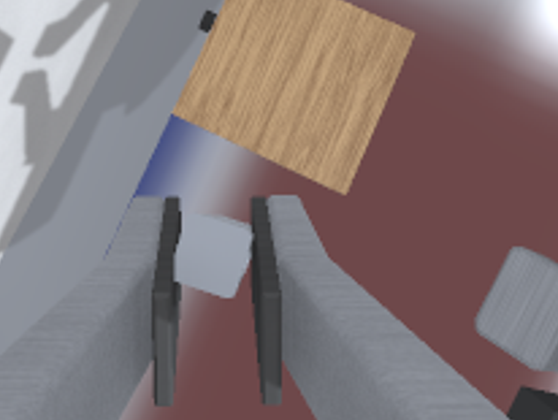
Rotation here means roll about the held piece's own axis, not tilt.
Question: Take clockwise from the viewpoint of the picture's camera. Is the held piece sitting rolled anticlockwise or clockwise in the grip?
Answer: Clockwise

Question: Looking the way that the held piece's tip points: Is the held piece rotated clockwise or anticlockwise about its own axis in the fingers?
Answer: Clockwise

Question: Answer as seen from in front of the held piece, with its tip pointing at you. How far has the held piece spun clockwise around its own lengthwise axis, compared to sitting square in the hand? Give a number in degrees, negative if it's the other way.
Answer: -17.6

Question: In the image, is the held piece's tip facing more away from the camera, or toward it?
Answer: Away
